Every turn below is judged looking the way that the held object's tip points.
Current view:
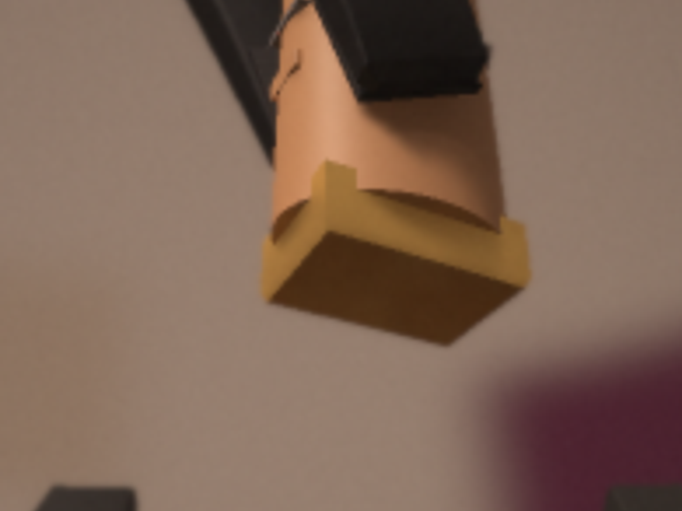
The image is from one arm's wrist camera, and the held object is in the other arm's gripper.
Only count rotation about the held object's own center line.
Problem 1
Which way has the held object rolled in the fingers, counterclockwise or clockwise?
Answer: counterclockwise
